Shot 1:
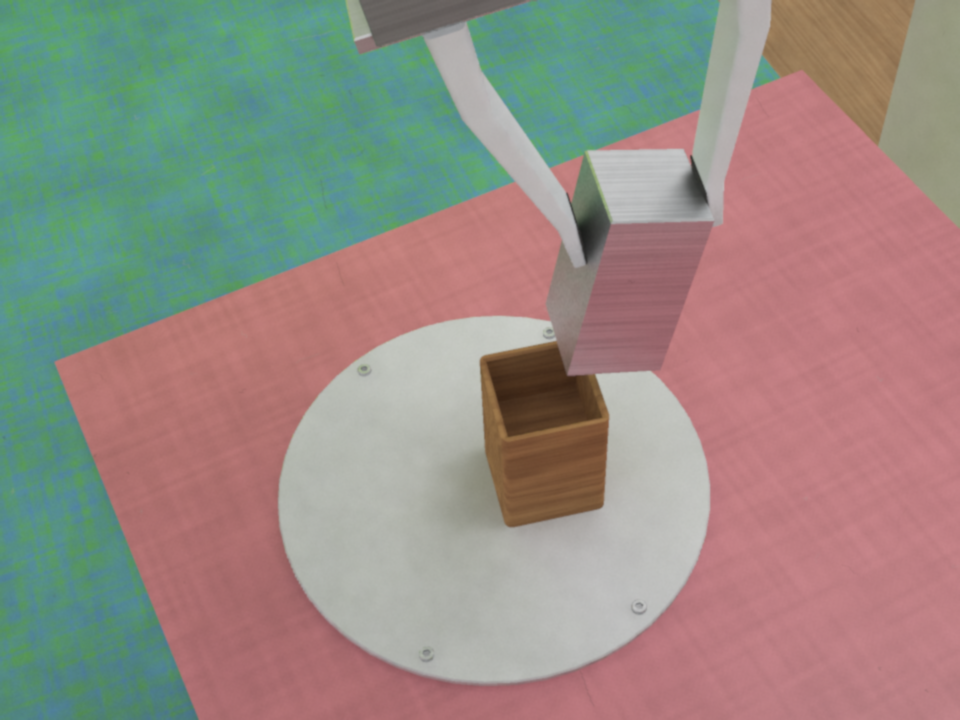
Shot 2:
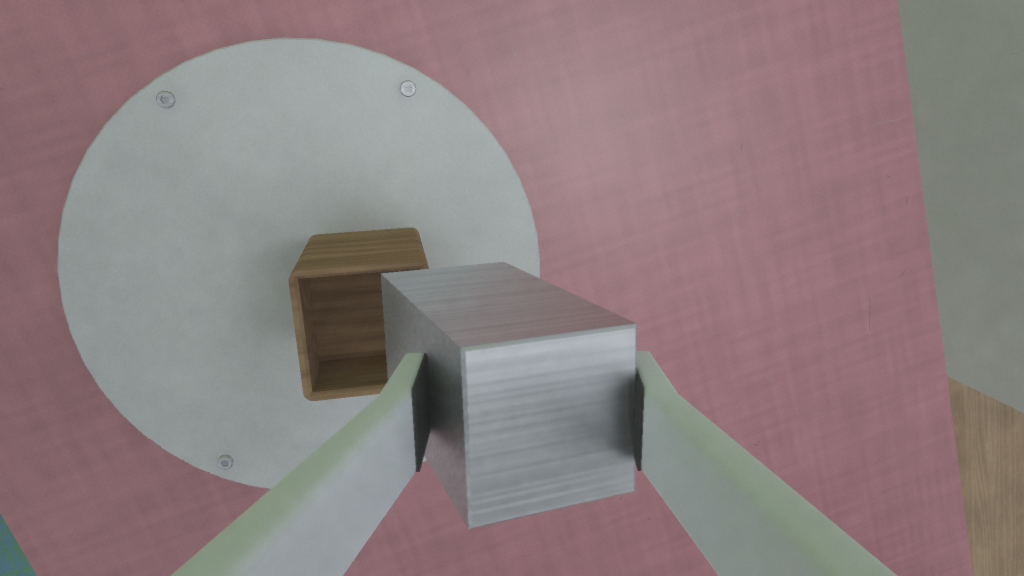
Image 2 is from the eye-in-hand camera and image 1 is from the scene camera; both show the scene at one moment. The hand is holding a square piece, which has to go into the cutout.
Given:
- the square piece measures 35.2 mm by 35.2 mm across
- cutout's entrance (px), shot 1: (543, 387)
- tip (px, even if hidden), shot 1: (601, 337)
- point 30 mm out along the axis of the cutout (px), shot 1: (543, 337)
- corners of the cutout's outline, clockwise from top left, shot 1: (486, 360), (577, 341), (602, 416), (507, 435)
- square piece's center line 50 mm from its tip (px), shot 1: (631, 239)
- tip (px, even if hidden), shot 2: (446, 328)
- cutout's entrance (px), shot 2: (365, 331)
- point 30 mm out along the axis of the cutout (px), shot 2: (363, 366)
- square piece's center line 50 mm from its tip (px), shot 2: (508, 383)
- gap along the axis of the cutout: 17 mm
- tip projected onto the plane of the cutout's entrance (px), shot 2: (441, 311)
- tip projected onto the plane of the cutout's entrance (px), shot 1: (600, 366)
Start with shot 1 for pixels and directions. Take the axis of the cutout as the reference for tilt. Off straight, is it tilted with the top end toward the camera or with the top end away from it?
Top away
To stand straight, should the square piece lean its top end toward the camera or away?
toward
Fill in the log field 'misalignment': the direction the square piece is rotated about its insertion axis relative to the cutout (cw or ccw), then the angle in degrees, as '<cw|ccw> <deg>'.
cw 2
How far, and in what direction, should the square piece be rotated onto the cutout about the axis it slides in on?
2 degrees counterclockwise
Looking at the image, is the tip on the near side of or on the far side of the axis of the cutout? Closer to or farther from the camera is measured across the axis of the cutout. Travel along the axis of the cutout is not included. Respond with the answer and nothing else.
far side
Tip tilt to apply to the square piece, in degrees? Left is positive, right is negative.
-10°
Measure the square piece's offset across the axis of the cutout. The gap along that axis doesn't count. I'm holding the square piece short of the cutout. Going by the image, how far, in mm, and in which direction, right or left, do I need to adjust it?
21 mm, left
